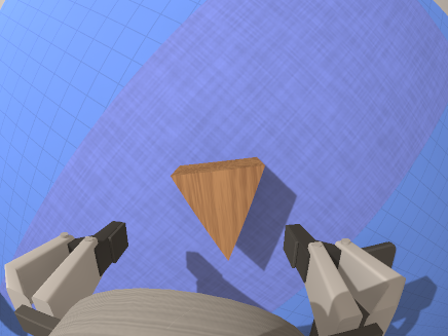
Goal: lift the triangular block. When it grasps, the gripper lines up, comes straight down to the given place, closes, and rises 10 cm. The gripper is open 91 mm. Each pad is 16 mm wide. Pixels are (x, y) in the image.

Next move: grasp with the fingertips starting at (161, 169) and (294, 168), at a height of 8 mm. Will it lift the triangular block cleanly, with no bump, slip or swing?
Yes.
